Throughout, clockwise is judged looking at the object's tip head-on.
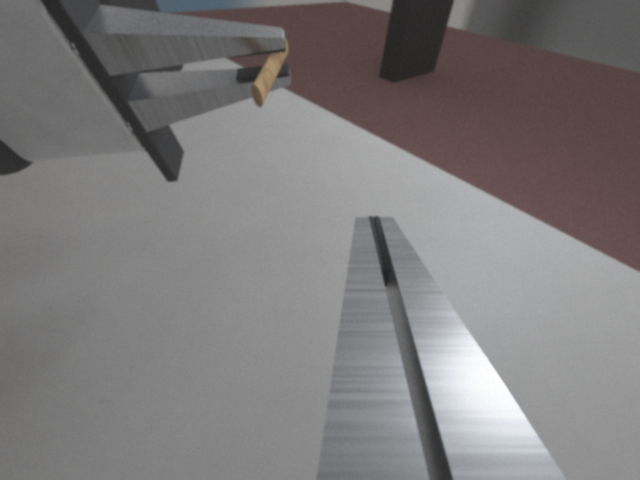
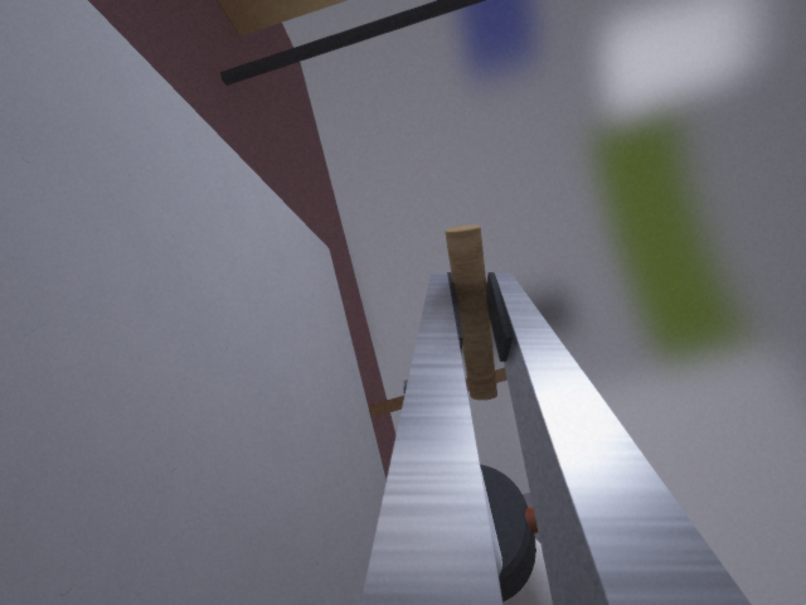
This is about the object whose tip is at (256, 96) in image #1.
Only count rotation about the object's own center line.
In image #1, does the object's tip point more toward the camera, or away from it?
Toward

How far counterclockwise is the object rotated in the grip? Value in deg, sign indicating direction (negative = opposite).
6

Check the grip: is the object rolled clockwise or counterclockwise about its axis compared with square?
Counterclockwise
